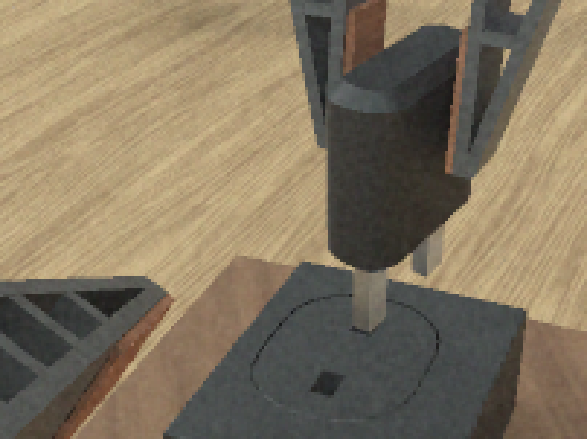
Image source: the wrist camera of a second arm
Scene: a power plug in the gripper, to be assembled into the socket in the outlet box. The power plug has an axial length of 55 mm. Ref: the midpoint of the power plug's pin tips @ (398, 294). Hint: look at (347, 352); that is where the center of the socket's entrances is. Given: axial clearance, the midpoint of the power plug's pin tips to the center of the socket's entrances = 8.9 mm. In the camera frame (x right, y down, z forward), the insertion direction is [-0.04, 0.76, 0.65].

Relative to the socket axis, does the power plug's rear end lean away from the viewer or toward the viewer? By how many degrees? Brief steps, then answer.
If it were straight, the power plug would be seen about 56° from end-on
It's seen about 52° from end-on
Its rear end leans 56 - 52 = 4° toward the viewer, so its leading end points away from the viewer
Final answer: 4 deg toward
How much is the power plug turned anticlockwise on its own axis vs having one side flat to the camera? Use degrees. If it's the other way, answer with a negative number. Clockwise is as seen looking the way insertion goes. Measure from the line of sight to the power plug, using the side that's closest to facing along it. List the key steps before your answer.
Across its leading end, its midline runs from (390, 291) to (406, 298)
Square to the camera, that would run from (389, 294) to (408, 295)
So it's rolled about 31° clockwise
Final answer: -31
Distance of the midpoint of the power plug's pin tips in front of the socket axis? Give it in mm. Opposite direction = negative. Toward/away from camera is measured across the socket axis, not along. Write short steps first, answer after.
Leading end at (398, 294), socket at (347, 352)
Gap along the axis ≈ 8.9 mm
Pushed straight in, it lands at (397, 329)
Its miss has a component of 24.3 px away from the viewer
Scale that way ≈ 2.8 px/mm
Offset = 24.3 / 2.8 = 8.7 mm
Final answer: -8.7
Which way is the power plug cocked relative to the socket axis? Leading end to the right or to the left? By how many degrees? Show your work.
Leading end at (398, 294)
50 mm back along its center line: (407, 79)
If it were straight, that would be at (407, 70)
The difference has a component of 0.4 px to the left
At about 5.51 px/mm, that's 0.4 / 5.51 = 0.1 mm
Its rear end leans asin(0.1 / 50) = 0° that way
Final answer: 0 deg
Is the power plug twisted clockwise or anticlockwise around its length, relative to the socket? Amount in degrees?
13 deg clockwise
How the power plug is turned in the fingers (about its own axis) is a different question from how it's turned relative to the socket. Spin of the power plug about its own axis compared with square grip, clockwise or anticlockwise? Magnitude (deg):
13 deg clockwise
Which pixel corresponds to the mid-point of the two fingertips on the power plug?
(408, 149)
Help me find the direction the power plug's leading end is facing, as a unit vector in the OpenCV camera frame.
[-0.04, 0.70, 0.71]
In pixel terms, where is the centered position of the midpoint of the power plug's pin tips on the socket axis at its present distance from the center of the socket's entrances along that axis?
(347, 317)
